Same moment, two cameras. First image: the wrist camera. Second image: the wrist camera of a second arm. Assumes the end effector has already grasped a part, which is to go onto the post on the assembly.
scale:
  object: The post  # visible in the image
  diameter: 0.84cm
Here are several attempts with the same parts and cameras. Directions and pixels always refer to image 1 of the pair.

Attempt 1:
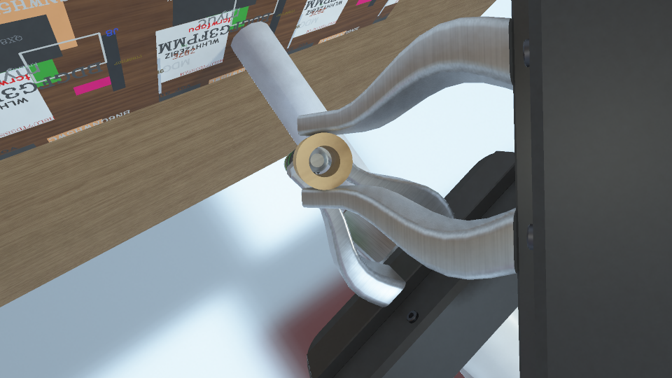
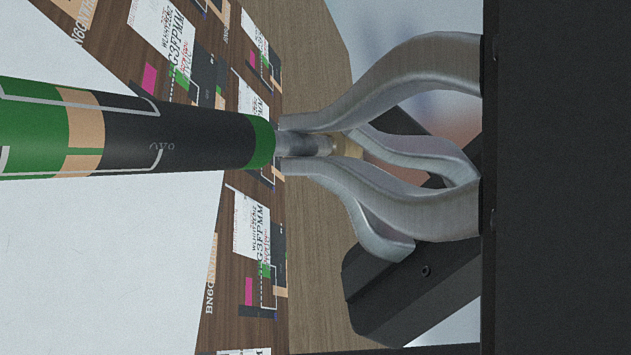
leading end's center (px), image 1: (318, 160)
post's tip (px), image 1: (317, 160)

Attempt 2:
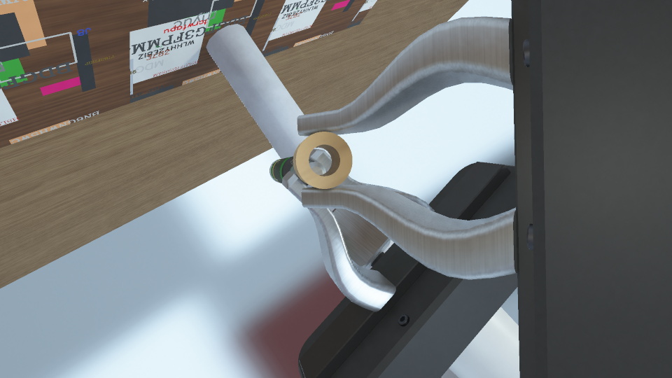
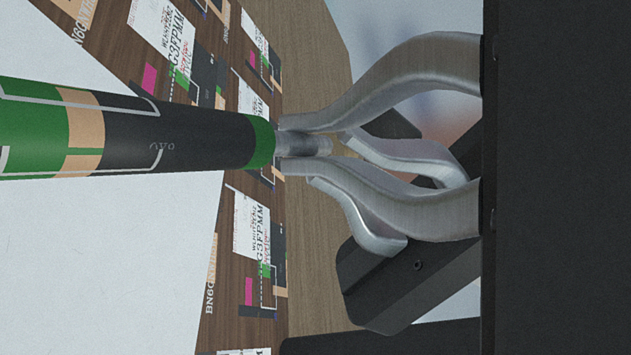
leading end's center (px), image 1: (318, 161)
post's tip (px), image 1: (316, 173)

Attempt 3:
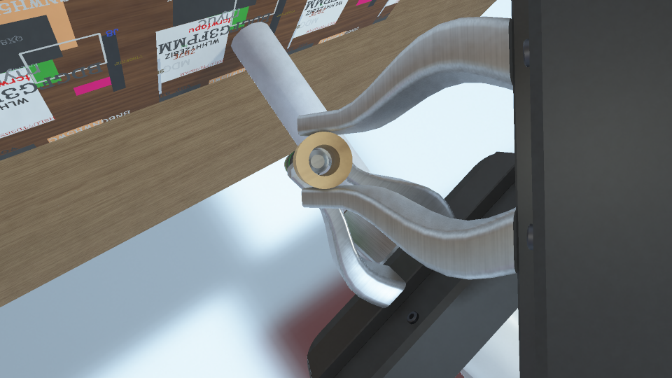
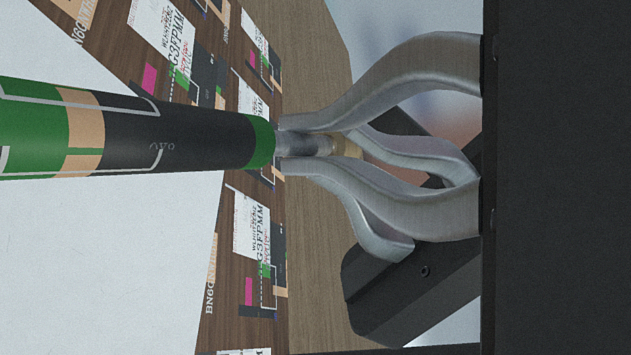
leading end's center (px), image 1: (318, 161)
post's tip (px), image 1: (317, 161)

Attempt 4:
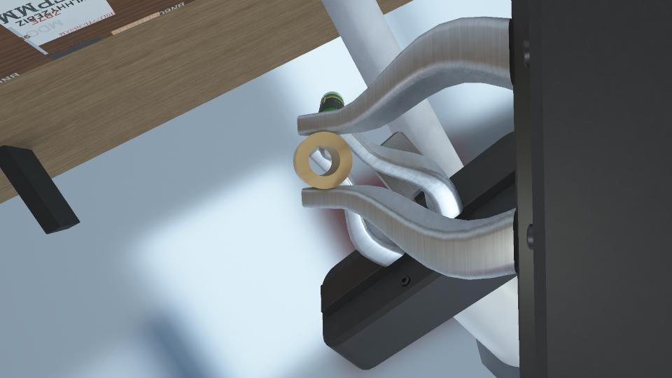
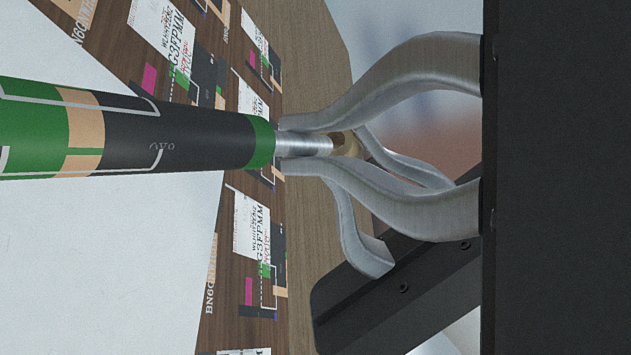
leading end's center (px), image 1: (318, 161)
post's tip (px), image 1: (330, 151)

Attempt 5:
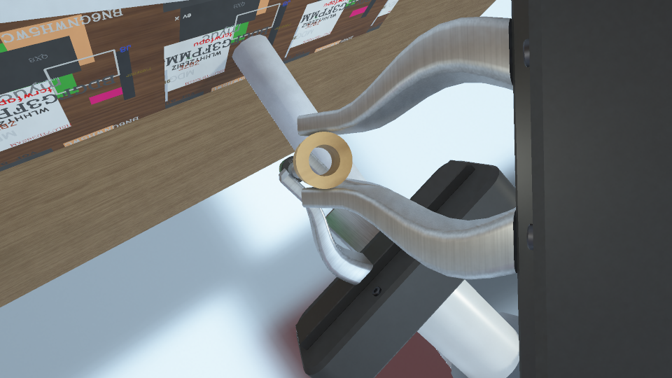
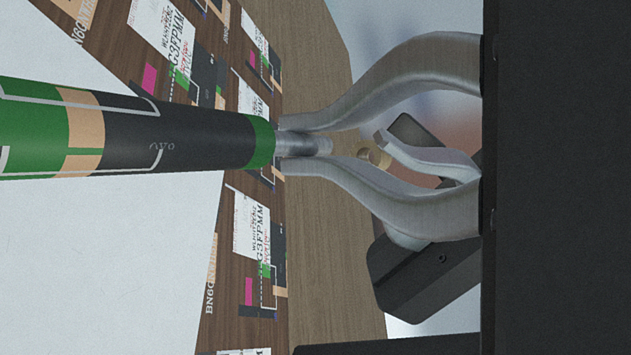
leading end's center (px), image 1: (318, 161)
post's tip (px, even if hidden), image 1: (301, 169)
